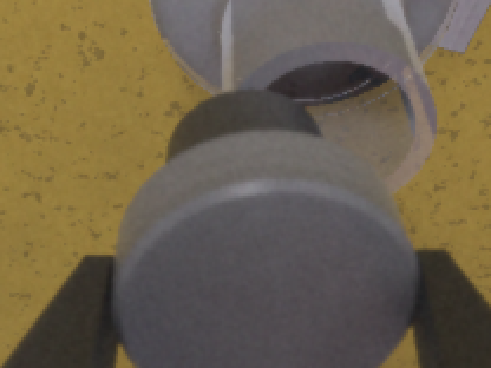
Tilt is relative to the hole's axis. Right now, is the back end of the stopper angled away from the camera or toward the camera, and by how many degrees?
Toward the camera, 3.8 degrees
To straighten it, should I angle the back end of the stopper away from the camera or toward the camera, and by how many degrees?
Away from the camera, 3.8 degrees
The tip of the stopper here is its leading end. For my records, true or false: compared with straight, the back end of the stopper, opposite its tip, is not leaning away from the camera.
True
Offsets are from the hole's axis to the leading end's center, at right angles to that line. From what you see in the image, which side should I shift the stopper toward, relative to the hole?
The right
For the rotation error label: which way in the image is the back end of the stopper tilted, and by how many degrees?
Right, 4.1°
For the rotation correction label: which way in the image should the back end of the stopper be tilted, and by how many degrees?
Left, 4.1°
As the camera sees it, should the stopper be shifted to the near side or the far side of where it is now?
the far side
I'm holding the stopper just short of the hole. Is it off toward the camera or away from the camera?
It's off toward the camera.
